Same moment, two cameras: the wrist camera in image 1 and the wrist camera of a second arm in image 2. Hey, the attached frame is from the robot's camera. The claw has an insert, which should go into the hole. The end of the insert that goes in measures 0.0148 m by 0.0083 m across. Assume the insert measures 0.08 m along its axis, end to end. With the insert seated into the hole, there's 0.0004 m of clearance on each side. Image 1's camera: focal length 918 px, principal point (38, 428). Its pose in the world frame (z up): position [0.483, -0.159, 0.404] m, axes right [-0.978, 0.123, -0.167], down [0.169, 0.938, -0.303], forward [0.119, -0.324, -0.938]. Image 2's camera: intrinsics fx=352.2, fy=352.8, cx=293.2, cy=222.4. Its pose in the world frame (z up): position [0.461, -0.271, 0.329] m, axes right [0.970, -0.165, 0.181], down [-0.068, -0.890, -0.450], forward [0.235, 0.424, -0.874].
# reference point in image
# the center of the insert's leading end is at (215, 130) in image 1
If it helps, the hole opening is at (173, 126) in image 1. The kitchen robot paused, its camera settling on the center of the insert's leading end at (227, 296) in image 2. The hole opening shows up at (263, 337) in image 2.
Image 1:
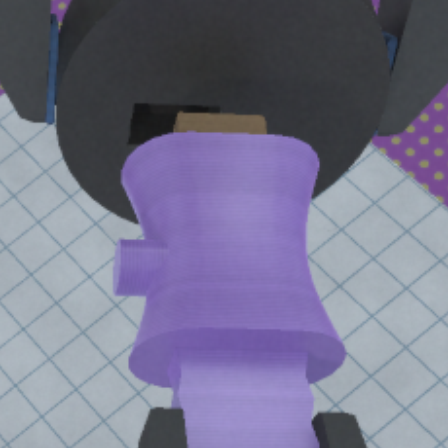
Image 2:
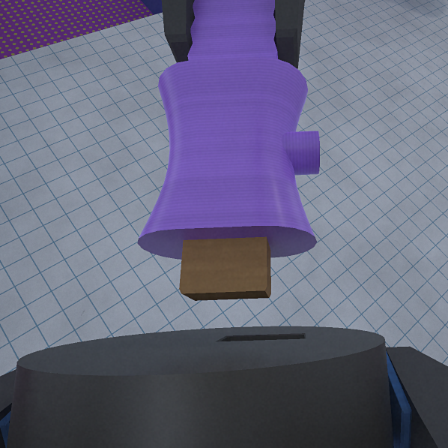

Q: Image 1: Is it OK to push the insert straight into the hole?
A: Not yet. Tilt the insert's tail end 2° right and 9° toward the camera, pivoting on its tip. Shift the insert 0.0070 m left and 0.0040 m away from the camera. Then slide it straight in.
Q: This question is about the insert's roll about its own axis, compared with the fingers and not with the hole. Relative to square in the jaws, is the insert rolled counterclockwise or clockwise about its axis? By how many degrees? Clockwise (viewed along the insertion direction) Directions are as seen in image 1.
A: 0°
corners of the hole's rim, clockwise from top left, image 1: (134, 104), (221, 107), (211, 148), (127, 145)
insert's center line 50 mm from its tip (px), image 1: (238, 392)
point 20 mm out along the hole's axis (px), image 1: (182, 205)
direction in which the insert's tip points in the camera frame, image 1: [0.01, -0.91, 0.40]
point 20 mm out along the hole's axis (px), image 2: (261, 233)
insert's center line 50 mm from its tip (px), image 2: (235, 75)
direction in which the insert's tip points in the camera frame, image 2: [0.03, 0.93, -0.36]
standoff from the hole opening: 0.0078 m
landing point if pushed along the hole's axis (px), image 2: (227, 342)
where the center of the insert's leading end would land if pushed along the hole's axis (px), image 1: (211, 101)
